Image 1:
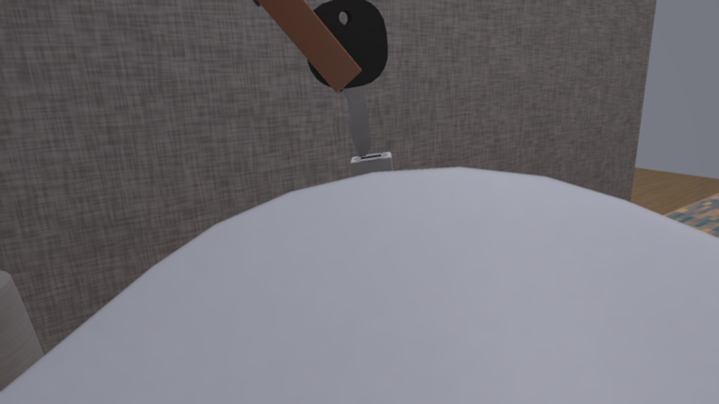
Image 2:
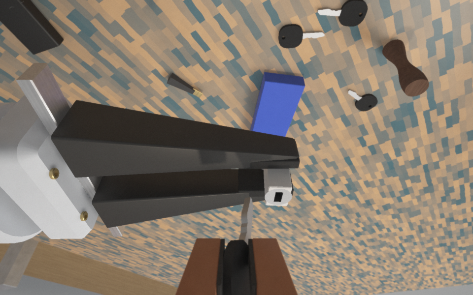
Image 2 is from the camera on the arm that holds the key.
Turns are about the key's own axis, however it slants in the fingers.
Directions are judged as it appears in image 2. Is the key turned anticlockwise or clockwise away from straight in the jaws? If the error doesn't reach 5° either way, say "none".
Anticlockwise
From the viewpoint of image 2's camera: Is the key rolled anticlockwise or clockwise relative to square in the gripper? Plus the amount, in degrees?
21° anticlockwise
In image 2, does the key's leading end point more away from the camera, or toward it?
Away
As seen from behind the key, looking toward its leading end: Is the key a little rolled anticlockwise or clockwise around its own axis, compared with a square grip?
Anticlockwise
